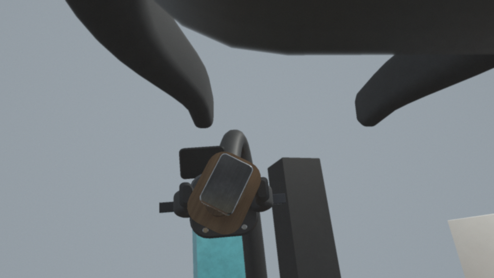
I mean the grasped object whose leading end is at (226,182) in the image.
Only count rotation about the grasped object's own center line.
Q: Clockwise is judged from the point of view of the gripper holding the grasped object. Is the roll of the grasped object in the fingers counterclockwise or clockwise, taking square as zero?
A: Counterclockwise

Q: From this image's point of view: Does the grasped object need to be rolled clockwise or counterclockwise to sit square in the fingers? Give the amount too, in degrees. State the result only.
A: 30° counterclockwise

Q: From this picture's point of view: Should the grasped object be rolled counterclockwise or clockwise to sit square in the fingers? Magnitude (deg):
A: 30° counterclockwise
